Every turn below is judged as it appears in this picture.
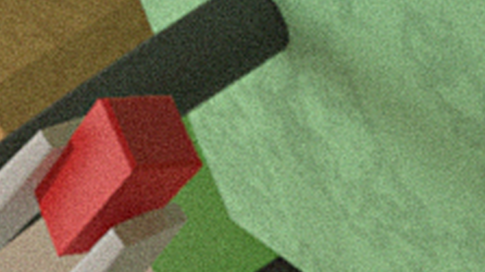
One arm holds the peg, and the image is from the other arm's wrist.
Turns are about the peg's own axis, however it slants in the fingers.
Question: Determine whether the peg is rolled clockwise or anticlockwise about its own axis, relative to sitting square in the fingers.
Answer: clockwise
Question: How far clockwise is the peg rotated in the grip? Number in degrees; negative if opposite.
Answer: 17
